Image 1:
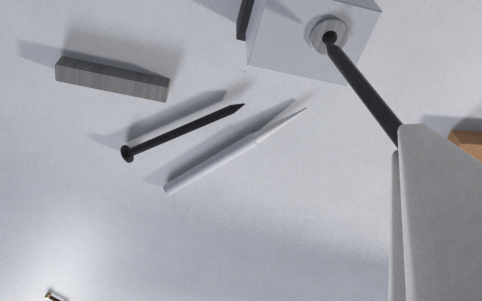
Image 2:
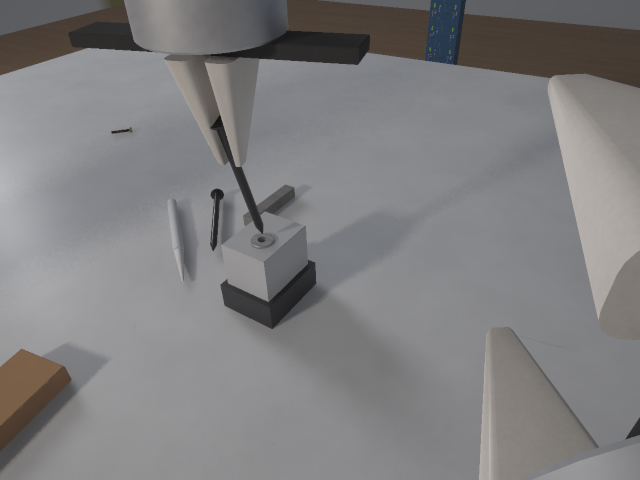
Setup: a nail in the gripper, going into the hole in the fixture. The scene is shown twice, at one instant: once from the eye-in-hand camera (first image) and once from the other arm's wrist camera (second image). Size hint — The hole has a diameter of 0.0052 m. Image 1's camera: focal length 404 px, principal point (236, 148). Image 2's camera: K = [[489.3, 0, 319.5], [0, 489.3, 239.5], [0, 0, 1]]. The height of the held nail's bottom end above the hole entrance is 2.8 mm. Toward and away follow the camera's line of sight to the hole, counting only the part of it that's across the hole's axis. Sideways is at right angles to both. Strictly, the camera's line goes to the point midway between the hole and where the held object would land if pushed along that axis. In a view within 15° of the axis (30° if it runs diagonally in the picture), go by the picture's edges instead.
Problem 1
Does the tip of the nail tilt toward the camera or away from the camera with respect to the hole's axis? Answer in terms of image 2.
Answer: Away
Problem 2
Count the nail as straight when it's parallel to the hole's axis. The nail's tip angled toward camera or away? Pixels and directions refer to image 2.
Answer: away
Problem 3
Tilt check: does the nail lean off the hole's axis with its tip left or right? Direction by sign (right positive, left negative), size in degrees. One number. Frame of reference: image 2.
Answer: +10
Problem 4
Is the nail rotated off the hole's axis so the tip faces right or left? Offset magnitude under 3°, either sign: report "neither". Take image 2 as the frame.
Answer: Right
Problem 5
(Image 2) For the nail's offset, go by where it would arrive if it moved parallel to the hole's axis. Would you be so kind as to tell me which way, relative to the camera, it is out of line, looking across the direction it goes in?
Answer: Away from the camera
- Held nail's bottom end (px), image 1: (326, 41)
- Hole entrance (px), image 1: (329, 37)
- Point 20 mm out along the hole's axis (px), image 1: (341, 65)
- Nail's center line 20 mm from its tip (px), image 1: (351, 74)
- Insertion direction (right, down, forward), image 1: [0.00, -0.63, 0.77]
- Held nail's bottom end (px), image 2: (262, 233)
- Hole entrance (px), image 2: (262, 239)
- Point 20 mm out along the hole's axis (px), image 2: (258, 208)
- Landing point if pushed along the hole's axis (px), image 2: (263, 237)
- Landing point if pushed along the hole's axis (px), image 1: (324, 38)
